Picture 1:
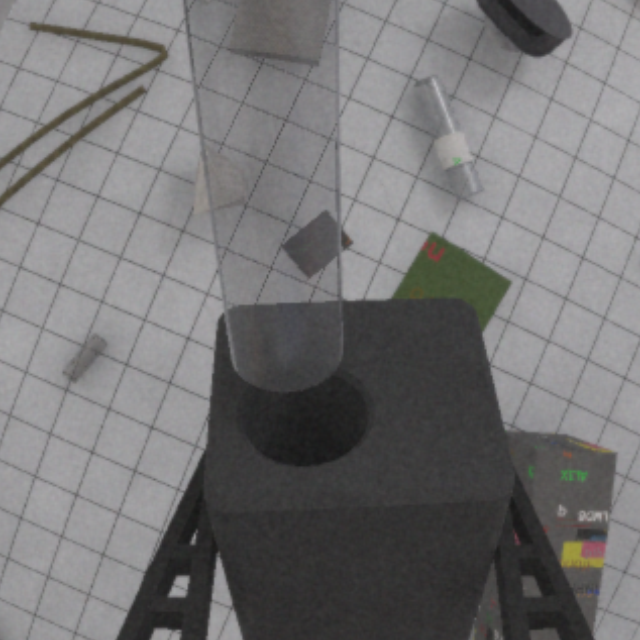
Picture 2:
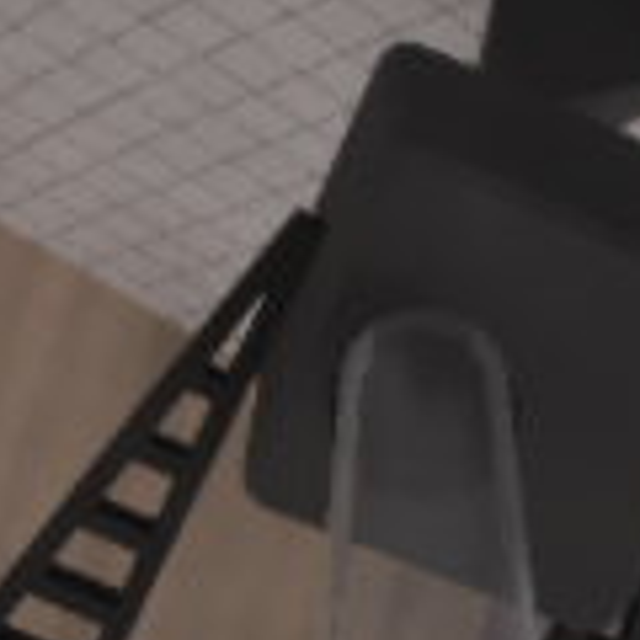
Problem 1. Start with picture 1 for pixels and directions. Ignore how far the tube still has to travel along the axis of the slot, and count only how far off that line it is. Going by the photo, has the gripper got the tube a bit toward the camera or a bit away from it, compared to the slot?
A bit away from the camera, 6 mm.

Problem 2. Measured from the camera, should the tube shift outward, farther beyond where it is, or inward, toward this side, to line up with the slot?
Inward

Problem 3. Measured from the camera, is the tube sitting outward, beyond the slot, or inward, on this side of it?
Outward

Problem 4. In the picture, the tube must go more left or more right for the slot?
More right

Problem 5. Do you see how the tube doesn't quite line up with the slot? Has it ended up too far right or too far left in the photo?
It's ended up too far left.
